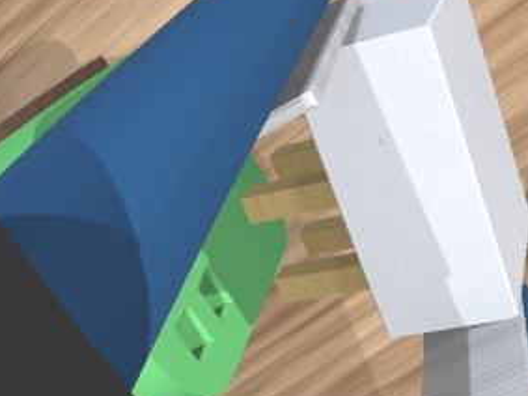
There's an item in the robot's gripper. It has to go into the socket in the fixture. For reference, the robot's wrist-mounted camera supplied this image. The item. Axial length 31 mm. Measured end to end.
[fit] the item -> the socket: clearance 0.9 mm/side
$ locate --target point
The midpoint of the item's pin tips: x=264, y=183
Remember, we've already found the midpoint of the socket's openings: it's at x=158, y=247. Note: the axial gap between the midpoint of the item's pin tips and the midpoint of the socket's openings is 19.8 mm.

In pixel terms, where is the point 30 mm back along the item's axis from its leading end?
x=483, y=136
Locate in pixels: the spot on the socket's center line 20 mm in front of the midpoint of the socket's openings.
x=273, y=185
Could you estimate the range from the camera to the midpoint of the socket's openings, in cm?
13.5 cm
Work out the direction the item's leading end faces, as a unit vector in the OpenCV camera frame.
[-0.95, 0.20, 0.24]
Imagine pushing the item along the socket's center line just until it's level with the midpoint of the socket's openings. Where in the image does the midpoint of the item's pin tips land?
x=149, y=246
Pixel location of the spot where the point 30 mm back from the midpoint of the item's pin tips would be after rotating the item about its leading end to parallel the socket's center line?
x=464, y=76
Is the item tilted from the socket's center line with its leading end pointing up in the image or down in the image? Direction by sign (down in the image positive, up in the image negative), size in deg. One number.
-14.7
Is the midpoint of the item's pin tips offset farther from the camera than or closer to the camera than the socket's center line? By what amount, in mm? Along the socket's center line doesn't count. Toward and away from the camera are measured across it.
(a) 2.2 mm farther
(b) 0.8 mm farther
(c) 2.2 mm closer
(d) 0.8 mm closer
c
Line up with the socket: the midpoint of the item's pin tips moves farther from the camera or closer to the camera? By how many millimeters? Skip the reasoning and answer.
Farther, 2.2 mm
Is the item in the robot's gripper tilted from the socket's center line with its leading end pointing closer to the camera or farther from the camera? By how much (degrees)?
Farther, 4.7 degrees
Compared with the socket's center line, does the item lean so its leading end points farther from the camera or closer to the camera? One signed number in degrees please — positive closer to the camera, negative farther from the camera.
-4.7
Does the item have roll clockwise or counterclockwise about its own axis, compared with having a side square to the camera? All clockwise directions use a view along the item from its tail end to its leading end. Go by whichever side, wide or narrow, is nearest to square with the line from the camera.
Counterclockwise
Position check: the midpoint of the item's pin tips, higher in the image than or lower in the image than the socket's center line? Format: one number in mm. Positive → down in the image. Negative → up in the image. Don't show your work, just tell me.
-0.7
